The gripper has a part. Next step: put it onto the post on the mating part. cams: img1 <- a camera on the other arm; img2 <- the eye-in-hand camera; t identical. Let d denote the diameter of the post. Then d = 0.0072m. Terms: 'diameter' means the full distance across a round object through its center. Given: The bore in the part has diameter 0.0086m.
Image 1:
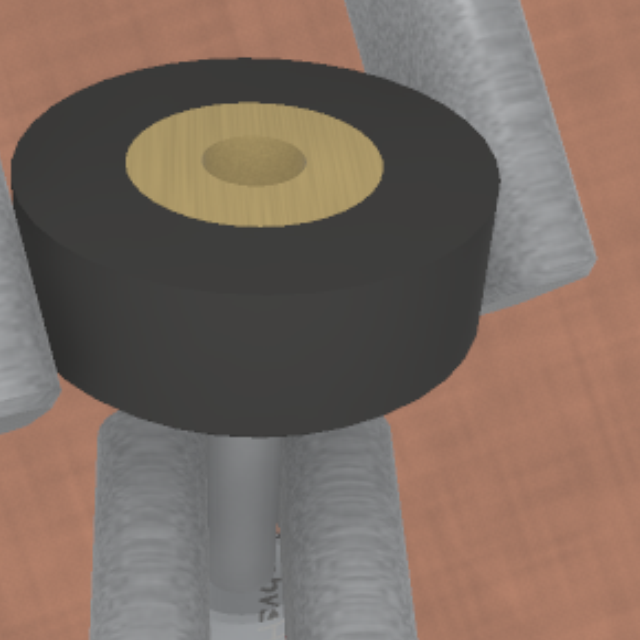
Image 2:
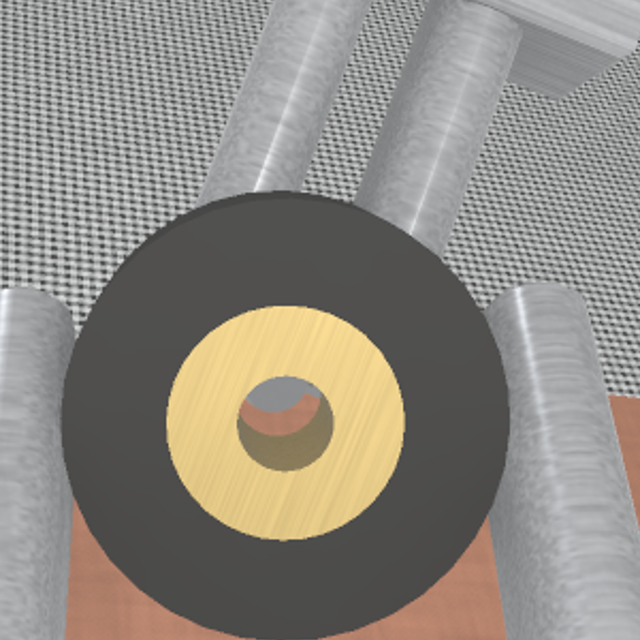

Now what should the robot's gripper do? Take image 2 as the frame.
It's lined up and straight, so guide it straight on.
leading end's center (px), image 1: (248, 299)
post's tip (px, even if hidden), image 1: (246, 369)
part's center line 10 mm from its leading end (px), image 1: (252, 199)
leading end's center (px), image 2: (277, 392)
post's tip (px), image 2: (273, 377)
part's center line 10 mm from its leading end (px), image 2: (283, 415)
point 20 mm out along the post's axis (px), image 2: (284, 420)
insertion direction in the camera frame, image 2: [0.00, -0.11, 0.99]
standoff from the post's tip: 8 mm
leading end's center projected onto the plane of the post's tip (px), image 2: (273, 377)
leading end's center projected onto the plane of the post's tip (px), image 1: (246, 369)
